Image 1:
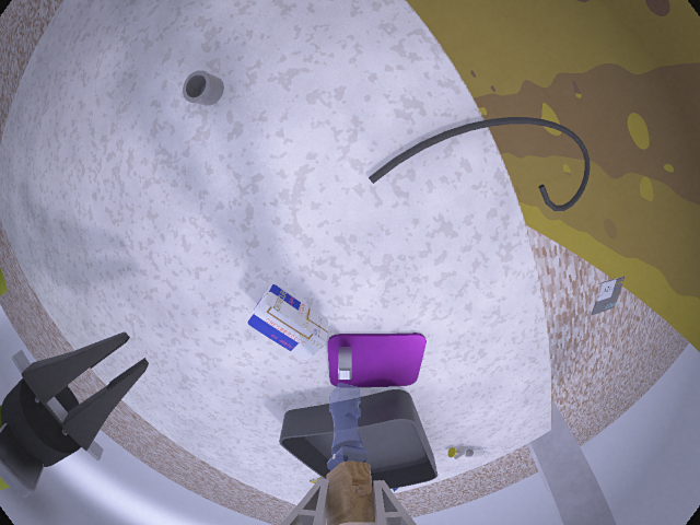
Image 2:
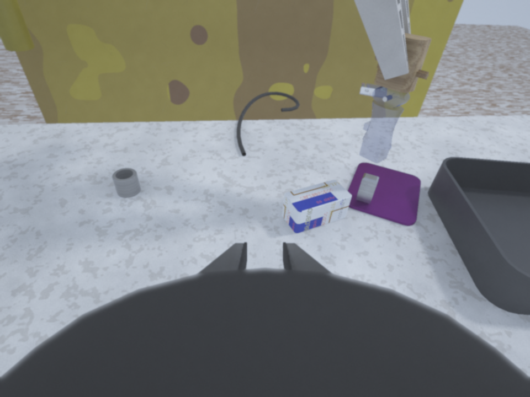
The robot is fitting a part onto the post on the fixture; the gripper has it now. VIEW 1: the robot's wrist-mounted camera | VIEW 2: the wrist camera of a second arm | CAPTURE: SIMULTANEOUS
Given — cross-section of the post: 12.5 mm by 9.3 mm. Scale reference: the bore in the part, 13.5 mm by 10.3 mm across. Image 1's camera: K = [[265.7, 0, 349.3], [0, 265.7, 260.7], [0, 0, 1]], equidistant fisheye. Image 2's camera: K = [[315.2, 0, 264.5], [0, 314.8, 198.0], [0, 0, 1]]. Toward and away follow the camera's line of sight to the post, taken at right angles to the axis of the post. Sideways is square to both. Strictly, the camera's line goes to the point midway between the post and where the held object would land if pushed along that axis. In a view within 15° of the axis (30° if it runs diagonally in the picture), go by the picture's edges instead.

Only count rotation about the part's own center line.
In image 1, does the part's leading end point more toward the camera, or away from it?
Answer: Away

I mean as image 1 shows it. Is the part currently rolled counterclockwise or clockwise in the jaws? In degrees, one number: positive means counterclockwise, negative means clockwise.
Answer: -24

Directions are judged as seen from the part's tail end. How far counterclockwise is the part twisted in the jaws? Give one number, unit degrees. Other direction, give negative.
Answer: -24

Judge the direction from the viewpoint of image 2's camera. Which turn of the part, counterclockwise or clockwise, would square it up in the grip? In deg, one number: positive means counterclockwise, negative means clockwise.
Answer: +24

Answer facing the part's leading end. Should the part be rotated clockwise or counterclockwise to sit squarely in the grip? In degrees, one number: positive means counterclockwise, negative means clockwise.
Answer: -24
